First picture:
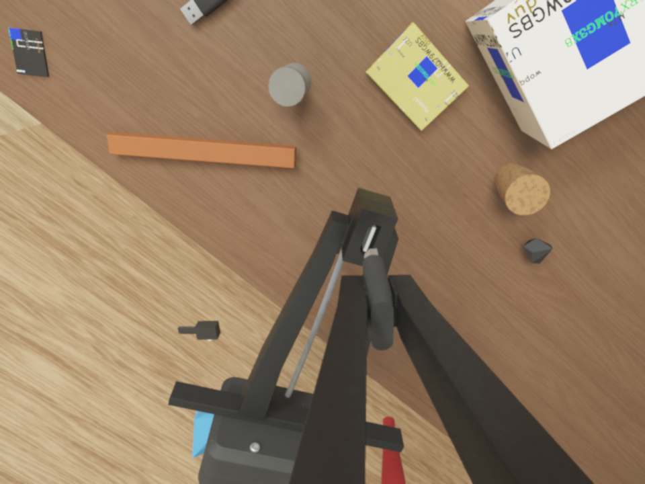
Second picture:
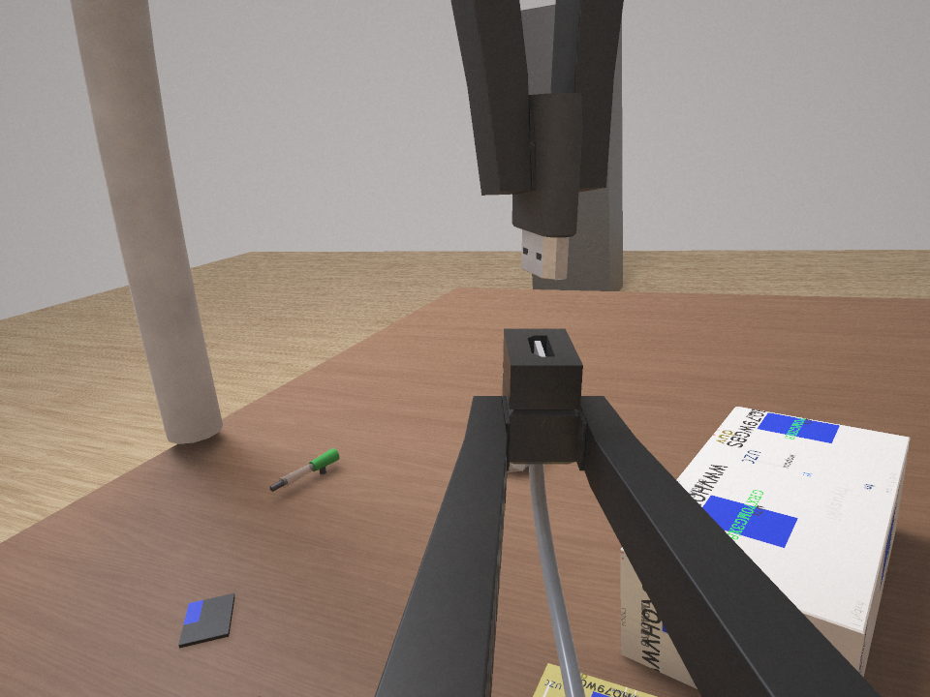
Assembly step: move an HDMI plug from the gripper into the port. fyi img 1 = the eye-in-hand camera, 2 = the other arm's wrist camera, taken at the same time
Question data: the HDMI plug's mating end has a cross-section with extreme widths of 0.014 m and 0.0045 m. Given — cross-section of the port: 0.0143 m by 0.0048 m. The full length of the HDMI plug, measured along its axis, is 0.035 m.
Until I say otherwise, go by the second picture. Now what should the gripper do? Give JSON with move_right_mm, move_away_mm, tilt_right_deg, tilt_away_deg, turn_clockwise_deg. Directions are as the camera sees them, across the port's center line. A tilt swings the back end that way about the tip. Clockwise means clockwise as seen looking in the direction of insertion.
{"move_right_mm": 0.5, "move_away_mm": 1.6, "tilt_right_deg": 0, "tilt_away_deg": 0, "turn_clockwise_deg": 21}
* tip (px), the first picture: [370, 265]
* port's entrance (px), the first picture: [369, 240]
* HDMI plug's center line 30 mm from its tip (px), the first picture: [380, 316]
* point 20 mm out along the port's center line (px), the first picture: [375, 266]
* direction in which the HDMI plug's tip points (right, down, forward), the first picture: [0.00, -0.47, 0.88]
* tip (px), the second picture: [540, 273]
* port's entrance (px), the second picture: [540, 345]
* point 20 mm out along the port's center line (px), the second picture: [544, 256]
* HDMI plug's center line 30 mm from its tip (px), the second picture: [547, 122]
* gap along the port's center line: 16.8 mm
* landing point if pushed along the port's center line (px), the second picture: [537, 347]
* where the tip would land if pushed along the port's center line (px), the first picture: [366, 243]
